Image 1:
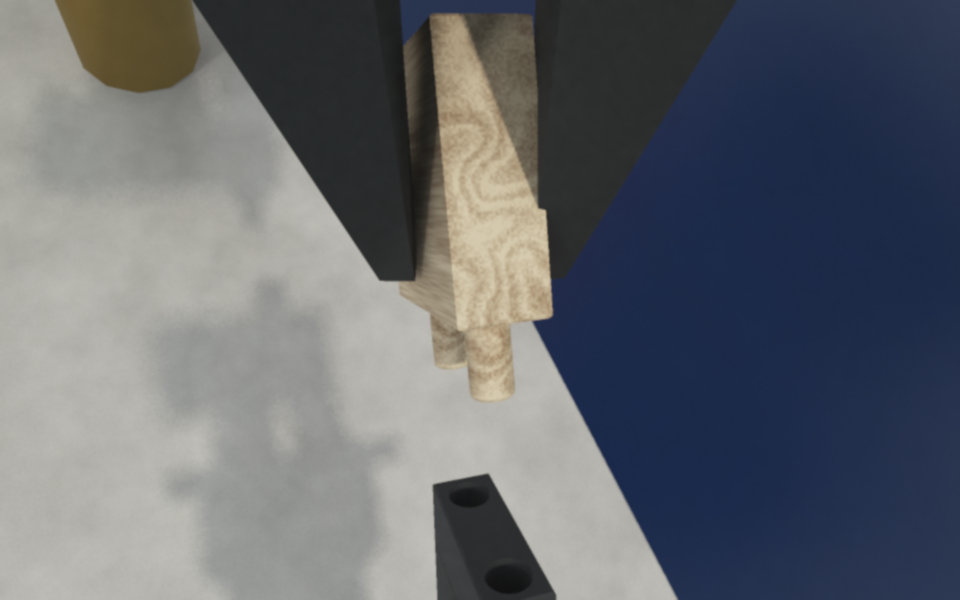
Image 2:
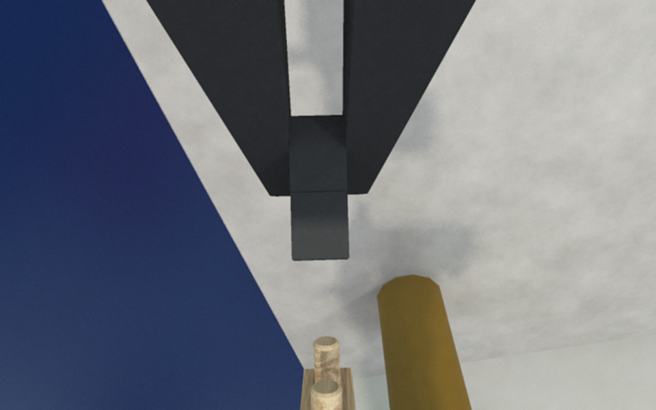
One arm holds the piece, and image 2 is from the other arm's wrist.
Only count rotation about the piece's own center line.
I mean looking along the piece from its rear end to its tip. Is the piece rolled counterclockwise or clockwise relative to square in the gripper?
Counterclockwise
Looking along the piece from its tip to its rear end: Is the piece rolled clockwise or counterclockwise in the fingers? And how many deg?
17° clockwise
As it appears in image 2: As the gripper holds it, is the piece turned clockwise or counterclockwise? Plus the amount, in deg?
17° clockwise
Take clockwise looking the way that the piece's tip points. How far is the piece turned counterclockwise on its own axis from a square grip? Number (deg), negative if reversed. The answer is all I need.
17
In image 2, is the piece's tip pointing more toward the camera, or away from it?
Toward
